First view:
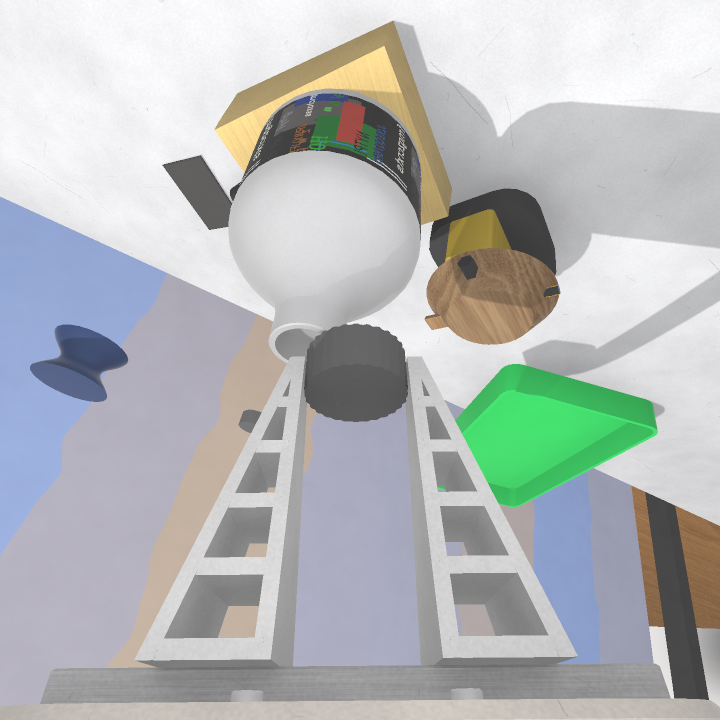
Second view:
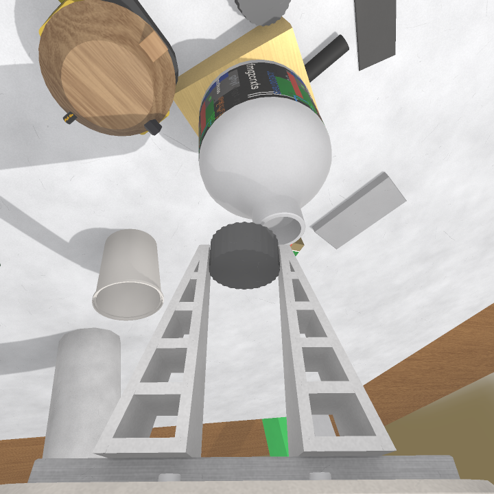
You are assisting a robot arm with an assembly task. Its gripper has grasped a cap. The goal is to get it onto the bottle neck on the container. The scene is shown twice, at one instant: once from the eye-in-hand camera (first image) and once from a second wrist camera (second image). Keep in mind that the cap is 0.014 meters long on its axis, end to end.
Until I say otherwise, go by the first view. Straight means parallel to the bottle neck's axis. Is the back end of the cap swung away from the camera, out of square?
No

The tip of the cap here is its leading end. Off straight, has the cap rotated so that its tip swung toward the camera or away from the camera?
Away from the camera

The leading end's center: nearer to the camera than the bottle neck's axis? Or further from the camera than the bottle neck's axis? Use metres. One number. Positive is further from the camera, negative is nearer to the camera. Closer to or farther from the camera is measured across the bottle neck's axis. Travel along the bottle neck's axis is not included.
-0.0046

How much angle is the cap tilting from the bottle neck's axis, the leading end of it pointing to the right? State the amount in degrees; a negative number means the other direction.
-5

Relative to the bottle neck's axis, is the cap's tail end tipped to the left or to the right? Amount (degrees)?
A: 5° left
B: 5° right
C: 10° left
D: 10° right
B
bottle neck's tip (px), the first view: x=305, y=348
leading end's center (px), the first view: x=356, y=356
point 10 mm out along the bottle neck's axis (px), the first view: x=300, y=374
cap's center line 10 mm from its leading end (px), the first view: x=356, y=384
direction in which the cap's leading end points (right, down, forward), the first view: [-0.01, -0.79, 0.62]
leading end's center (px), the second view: x=244, y=244
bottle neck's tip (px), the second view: x=280, y=231
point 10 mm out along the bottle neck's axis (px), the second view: x=283, y=249
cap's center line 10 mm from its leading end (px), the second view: x=244, y=263
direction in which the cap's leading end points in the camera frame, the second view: [-0.01, -0.79, 0.62]
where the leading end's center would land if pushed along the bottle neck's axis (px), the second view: x=243, y=238
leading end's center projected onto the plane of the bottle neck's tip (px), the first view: x=357, y=346

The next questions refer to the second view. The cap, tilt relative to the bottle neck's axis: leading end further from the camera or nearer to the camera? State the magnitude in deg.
1° nearer

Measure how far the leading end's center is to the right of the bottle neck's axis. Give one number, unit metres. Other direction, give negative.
-0.0163
